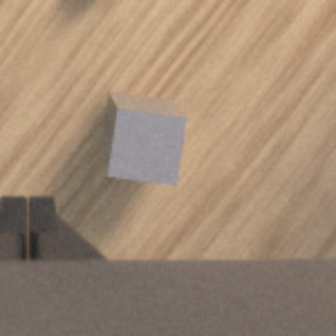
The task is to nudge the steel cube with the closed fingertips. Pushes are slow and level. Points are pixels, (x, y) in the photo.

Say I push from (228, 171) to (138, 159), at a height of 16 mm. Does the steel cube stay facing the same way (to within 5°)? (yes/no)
no

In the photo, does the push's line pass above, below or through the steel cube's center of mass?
Below it

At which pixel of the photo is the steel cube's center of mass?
(141, 136)

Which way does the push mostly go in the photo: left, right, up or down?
left
